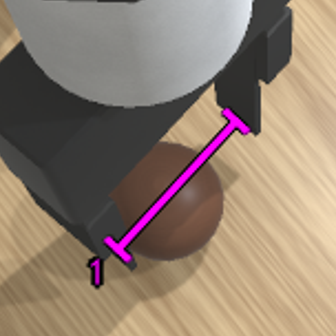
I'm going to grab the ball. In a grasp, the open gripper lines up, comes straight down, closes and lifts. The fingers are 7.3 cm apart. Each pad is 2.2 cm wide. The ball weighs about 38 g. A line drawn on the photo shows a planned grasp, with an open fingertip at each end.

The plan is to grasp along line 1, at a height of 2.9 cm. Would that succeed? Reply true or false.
true
